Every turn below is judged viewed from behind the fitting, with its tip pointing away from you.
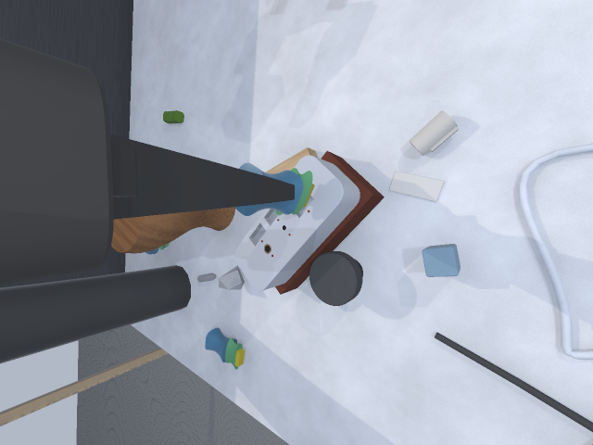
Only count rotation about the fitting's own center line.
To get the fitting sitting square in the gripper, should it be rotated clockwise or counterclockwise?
counterclockwise
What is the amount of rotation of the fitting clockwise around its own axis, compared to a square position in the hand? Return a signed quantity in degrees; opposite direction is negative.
+28
